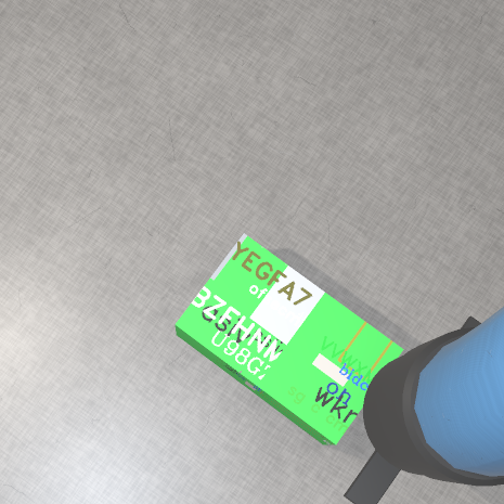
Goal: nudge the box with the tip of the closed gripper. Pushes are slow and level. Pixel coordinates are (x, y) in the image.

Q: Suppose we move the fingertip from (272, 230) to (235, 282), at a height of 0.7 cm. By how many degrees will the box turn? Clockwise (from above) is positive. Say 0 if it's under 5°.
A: -26
